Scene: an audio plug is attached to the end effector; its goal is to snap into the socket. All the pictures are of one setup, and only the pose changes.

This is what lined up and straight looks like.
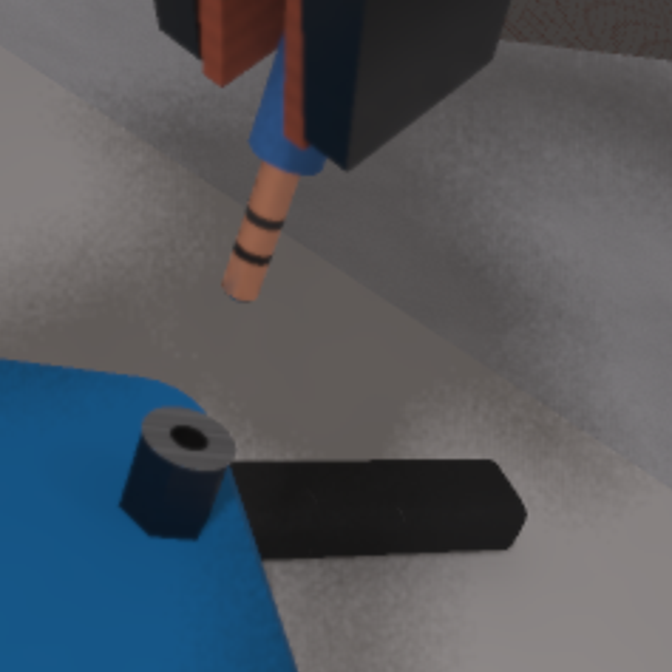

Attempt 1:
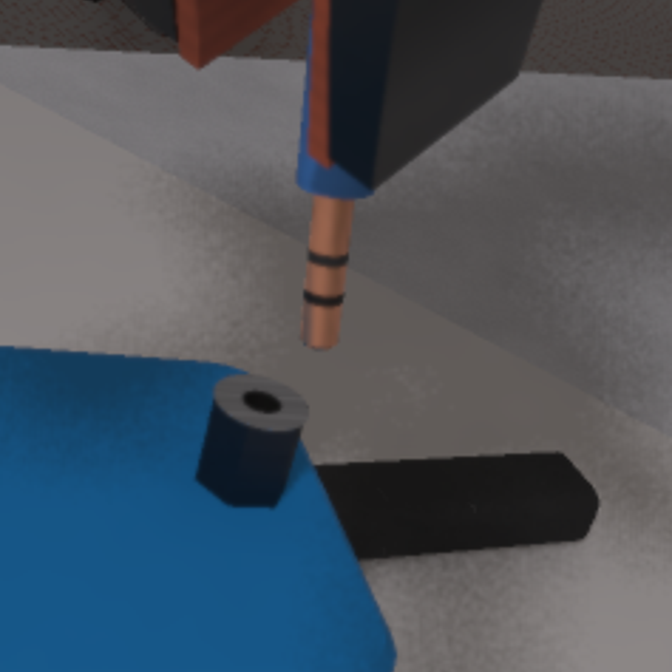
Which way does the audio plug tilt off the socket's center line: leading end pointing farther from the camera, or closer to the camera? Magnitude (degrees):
closer, 4.8 deg
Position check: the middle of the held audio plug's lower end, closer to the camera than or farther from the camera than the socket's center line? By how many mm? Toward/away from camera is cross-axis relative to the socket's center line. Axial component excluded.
closer, 7.3 mm
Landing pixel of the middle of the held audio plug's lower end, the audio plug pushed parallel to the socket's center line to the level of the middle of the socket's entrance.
[288, 451]
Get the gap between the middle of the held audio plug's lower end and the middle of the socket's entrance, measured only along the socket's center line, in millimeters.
11.4 mm

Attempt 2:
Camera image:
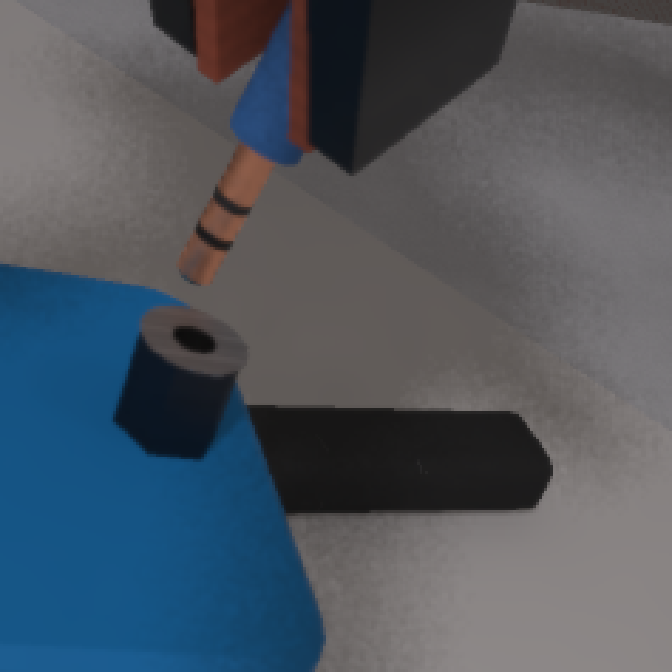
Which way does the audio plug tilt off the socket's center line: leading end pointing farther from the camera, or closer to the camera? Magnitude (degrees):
closer, 3.3 deg
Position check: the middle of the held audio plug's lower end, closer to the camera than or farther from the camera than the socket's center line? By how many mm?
farther, 8.6 mm
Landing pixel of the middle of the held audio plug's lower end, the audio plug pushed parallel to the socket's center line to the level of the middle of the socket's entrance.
[189, 284]
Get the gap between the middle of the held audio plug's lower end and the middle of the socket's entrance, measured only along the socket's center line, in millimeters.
0.8 mm

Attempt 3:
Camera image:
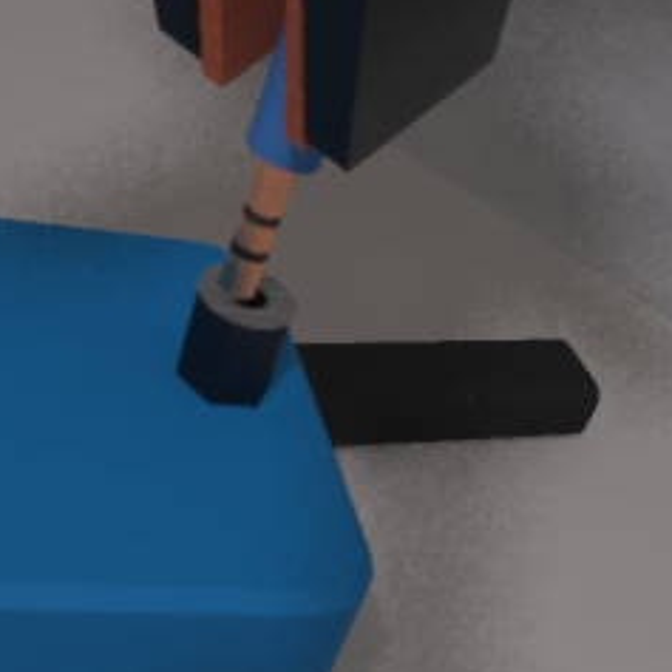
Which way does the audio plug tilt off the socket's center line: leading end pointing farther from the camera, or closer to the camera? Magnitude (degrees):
closer, 2.4 deg
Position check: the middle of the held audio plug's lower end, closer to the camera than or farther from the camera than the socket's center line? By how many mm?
closer, 3.2 mm
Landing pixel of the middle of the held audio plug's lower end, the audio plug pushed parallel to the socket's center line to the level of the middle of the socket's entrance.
[229, 310]
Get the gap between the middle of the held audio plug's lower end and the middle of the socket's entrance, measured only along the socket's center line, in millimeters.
2.1 mm

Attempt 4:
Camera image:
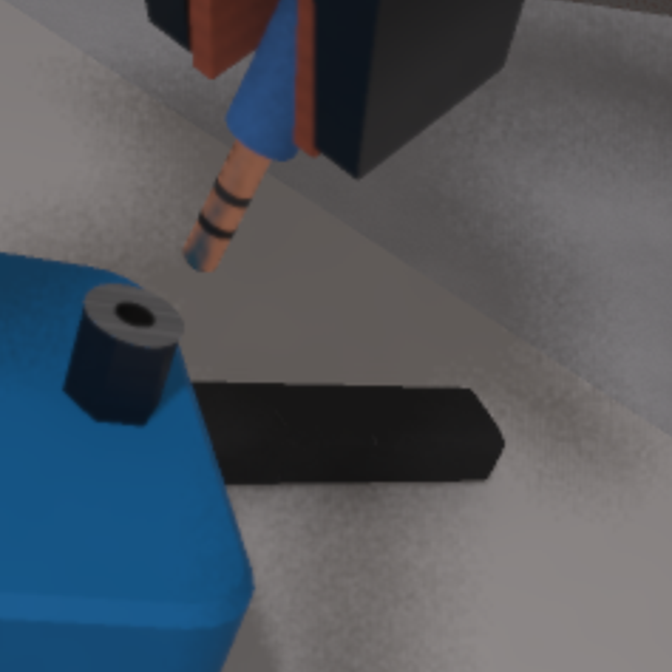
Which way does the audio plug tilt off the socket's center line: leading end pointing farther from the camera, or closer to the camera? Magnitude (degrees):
farther, 3.8 deg
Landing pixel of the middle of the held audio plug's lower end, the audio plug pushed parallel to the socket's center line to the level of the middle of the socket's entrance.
[176, 329]
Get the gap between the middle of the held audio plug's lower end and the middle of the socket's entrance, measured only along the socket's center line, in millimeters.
7.3 mm

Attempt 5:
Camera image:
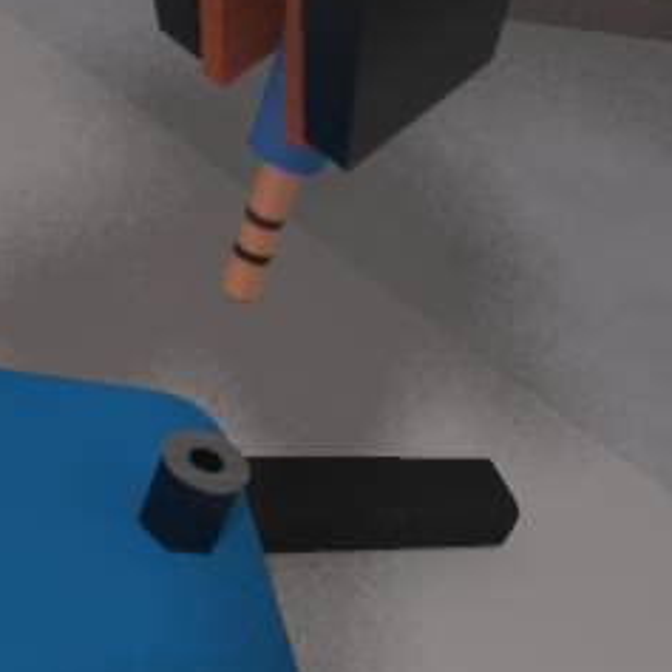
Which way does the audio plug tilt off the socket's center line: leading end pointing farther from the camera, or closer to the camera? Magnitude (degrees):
closer, 1.9 deg
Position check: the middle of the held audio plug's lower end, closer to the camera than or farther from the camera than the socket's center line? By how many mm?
closer, 5.5 mm
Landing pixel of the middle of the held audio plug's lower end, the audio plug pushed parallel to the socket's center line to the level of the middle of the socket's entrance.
[167, 479]
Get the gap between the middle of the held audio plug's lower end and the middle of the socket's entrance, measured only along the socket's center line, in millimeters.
23.1 mm

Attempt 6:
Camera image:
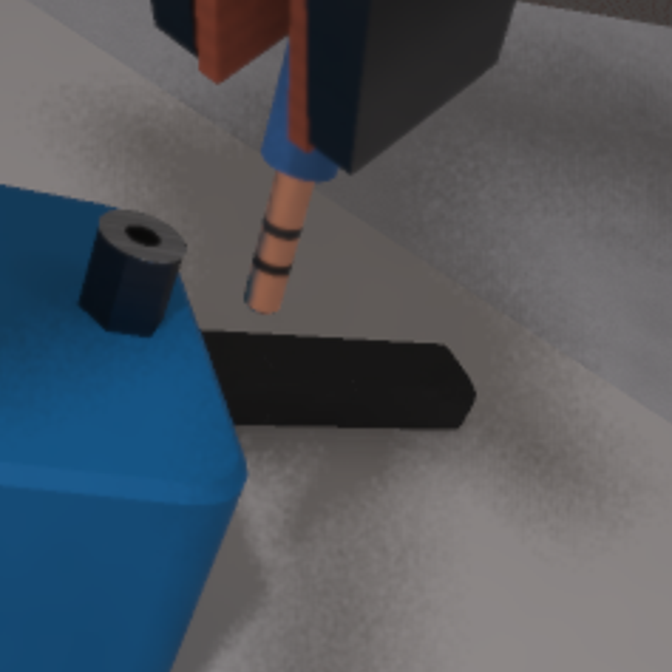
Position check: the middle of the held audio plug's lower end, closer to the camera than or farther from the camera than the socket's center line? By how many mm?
closer, 25.8 mm
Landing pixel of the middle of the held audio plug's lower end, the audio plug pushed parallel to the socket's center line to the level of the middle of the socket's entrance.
[223, 406]
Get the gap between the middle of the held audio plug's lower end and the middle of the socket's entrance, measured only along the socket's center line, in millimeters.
11.3 mm

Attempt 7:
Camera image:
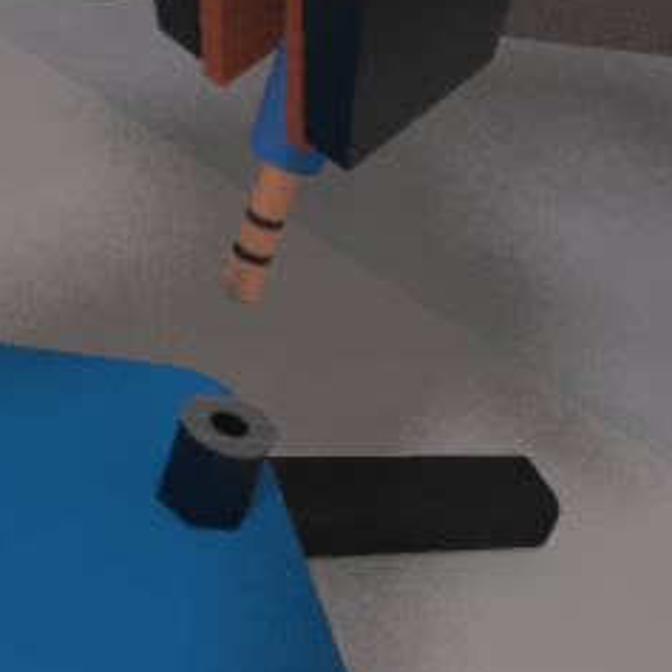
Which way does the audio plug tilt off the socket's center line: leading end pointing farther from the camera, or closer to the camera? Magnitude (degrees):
farther, 0.4 deg
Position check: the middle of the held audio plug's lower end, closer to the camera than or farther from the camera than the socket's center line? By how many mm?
farther, 2.7 mm
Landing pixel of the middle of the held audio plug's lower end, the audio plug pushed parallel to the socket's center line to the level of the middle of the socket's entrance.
[204, 399]
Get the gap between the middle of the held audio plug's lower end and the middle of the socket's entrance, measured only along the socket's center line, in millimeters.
11.8 mm
